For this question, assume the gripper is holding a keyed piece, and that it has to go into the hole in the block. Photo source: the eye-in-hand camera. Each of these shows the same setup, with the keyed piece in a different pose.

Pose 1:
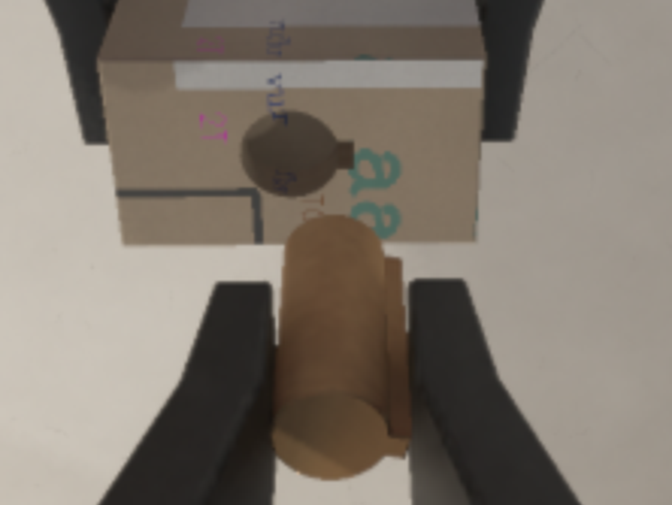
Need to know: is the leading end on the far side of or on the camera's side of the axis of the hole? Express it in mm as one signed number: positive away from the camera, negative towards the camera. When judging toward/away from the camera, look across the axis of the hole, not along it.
0.4
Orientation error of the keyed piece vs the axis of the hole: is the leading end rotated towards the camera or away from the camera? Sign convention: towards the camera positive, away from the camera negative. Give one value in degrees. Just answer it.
0

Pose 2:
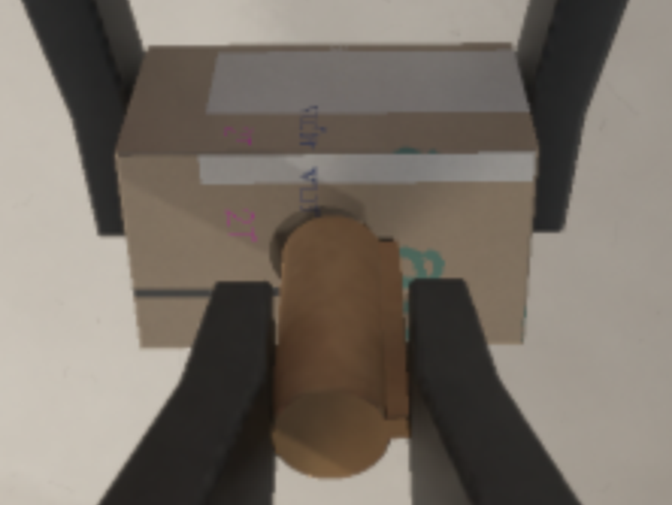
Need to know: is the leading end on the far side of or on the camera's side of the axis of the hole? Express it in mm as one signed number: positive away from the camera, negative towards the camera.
-1.8
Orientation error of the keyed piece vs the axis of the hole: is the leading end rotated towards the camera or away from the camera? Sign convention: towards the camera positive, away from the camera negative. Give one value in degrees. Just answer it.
0

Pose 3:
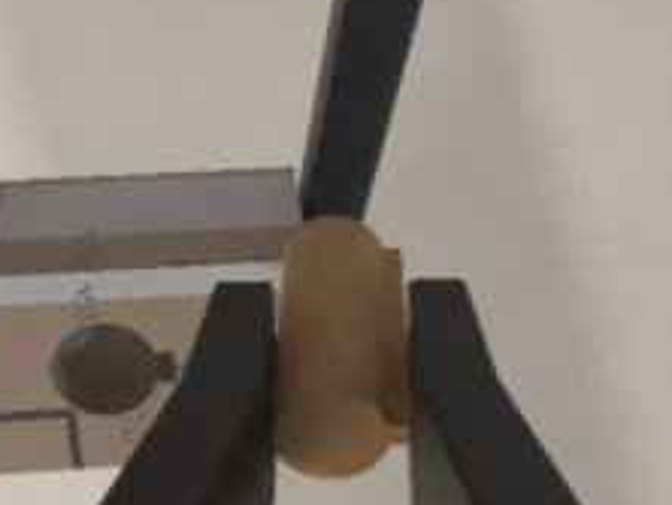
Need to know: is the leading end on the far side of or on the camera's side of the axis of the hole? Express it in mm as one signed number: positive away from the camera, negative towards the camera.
-17.6
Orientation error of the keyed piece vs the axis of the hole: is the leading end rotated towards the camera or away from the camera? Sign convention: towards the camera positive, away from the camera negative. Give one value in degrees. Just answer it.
8

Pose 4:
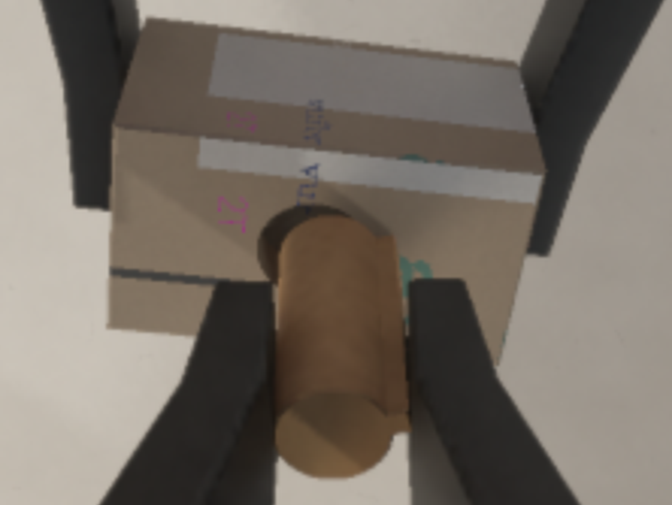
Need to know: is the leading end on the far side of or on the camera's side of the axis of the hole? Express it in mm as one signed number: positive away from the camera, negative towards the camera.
0.6
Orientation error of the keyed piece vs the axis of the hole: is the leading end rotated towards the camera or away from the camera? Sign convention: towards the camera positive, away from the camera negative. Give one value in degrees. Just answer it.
0

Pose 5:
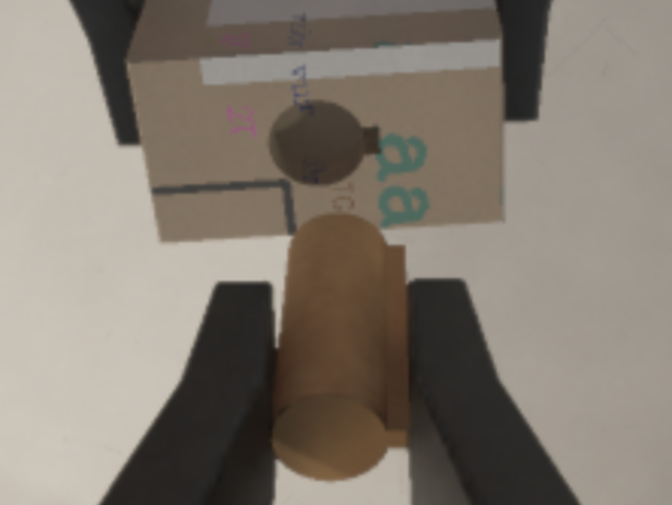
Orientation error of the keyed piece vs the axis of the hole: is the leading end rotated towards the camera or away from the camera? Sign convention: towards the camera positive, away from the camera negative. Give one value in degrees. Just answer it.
2

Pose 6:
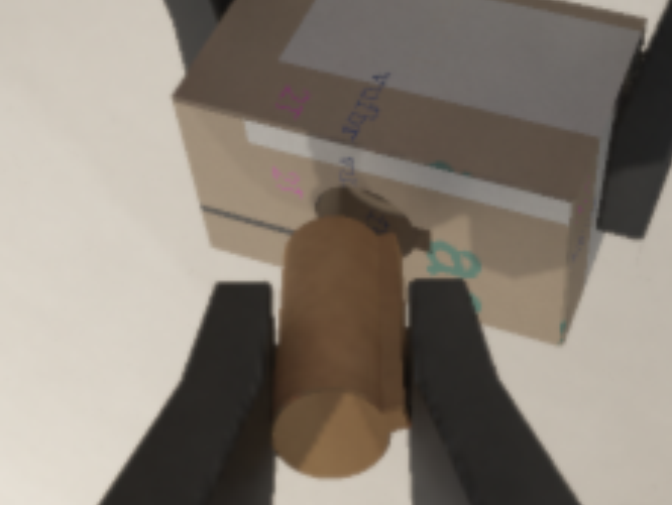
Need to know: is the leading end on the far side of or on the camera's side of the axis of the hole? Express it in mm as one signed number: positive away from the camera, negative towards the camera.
0.7
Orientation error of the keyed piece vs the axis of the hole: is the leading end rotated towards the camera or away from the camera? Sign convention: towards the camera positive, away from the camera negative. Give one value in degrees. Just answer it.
-27

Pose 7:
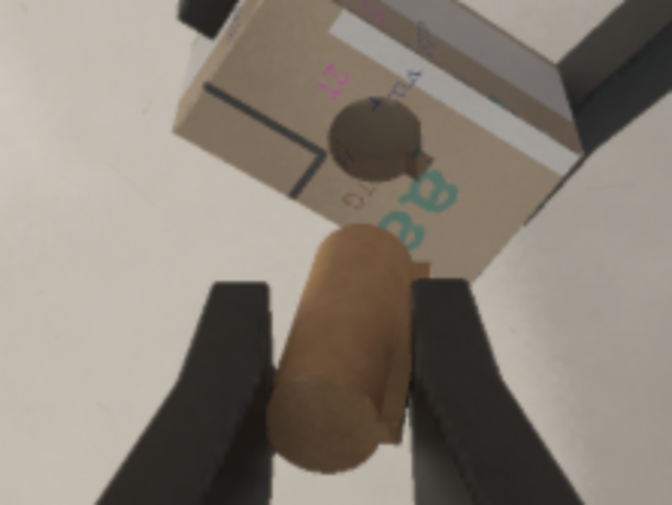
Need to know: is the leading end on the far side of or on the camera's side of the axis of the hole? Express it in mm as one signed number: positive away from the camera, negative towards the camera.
1.6
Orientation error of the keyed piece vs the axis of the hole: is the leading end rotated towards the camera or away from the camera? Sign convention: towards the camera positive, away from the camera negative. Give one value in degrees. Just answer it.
-4

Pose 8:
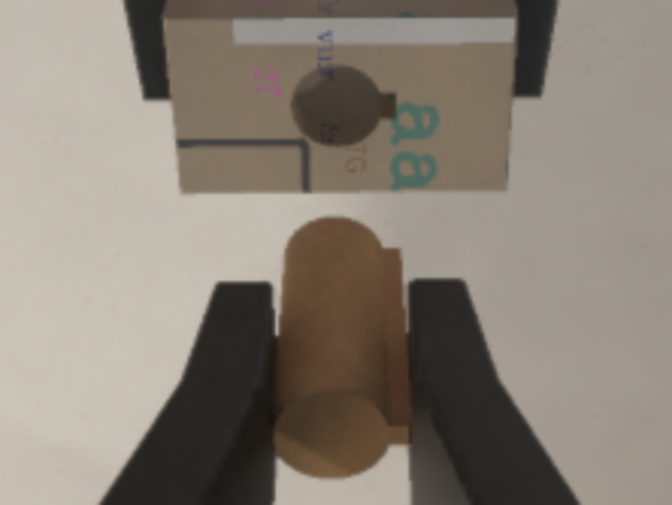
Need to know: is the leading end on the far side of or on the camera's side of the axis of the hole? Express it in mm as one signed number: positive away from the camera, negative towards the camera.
0.0
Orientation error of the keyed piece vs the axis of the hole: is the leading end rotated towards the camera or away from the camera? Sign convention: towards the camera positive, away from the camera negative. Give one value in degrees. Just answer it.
0
